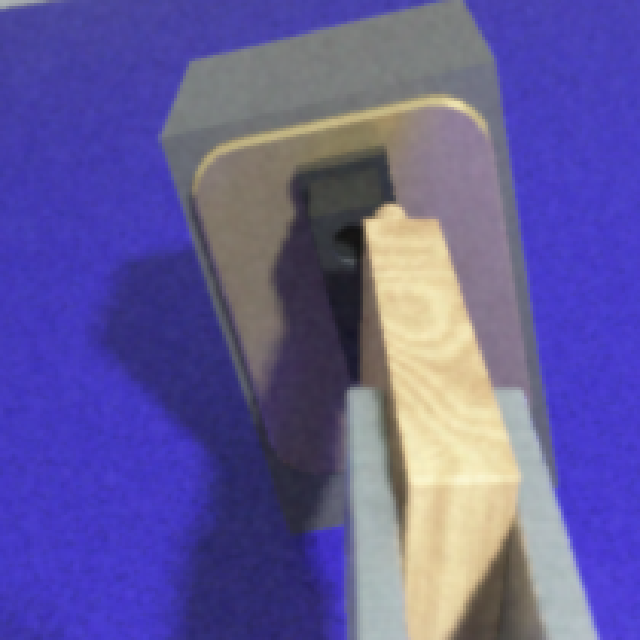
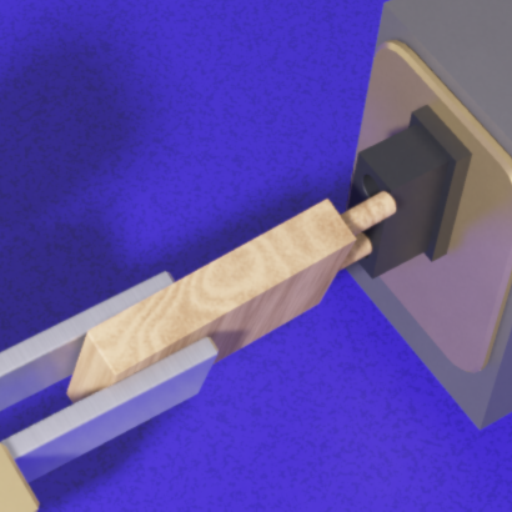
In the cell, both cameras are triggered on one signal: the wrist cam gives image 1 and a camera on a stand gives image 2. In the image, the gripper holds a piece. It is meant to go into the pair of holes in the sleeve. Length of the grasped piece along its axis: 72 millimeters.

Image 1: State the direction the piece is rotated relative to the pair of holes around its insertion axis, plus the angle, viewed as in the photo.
clockwise, 13°
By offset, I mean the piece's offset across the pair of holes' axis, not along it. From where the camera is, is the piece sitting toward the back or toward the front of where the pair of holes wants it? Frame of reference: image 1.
front
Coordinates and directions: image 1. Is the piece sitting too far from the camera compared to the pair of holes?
No
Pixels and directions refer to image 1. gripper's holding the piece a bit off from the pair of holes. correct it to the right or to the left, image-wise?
to the left
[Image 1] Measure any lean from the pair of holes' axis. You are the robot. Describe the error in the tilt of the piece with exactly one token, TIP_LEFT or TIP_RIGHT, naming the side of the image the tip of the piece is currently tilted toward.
TIP_LEFT
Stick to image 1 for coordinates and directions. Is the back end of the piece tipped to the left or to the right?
right
